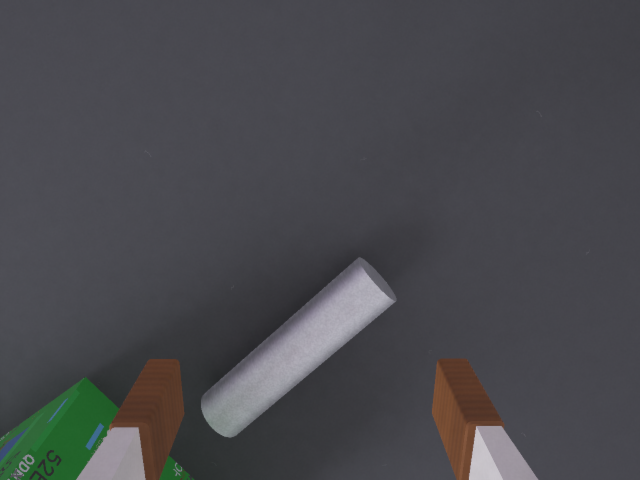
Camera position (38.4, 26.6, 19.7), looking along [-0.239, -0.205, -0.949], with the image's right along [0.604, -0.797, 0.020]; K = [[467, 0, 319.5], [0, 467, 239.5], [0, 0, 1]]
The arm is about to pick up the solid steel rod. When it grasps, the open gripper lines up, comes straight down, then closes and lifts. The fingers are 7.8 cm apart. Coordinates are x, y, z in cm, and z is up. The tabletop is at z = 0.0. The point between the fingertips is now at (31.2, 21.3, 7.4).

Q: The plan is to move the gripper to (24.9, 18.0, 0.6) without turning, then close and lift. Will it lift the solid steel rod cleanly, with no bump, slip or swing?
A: No.

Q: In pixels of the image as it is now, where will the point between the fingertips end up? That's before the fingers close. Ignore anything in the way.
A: (286, 424)

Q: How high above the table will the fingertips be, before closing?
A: 0.6 cm

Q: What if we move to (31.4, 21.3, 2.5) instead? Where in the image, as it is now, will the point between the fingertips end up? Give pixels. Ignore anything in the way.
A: (310, 311)

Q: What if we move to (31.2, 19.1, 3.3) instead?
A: (353, 353)
